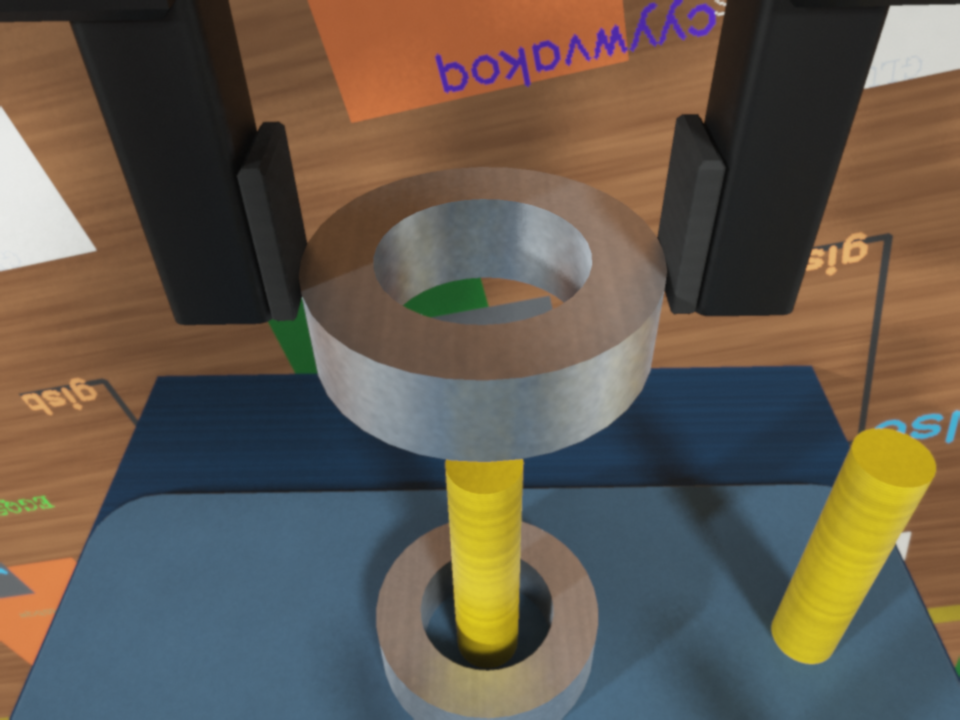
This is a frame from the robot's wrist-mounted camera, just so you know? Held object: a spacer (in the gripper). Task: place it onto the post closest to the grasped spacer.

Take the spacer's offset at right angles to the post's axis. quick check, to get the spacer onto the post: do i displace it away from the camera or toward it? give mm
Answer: away from the camera, 3.2 mm

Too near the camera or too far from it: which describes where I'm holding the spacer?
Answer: Too near the camera.
